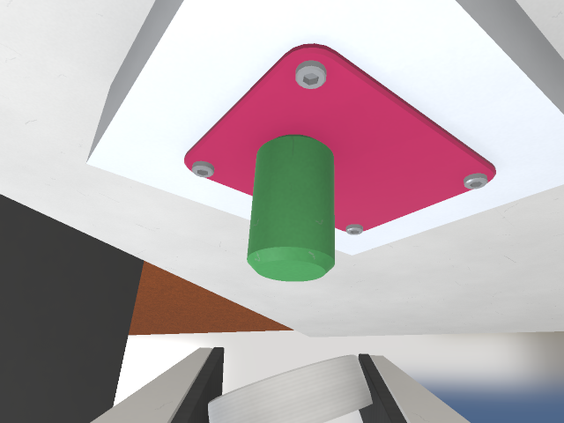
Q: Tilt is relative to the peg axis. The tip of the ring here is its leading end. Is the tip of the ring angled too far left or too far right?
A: Too far left
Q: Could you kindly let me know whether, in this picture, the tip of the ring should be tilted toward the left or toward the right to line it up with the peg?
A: The tip should be tilted toward the right.
